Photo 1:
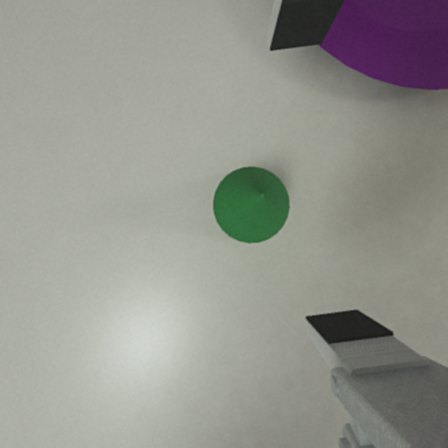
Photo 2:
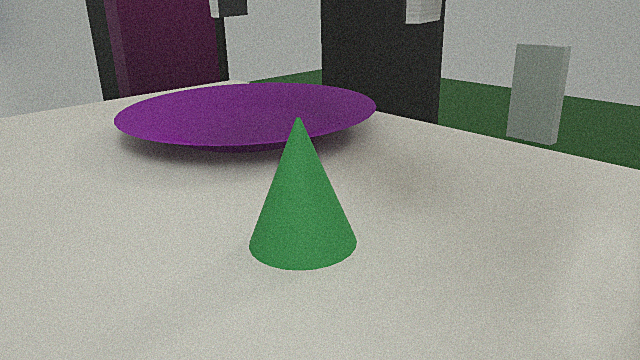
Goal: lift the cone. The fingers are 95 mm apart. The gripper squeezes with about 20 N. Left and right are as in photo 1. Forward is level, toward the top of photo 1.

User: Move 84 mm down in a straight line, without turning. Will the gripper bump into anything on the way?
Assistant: No.
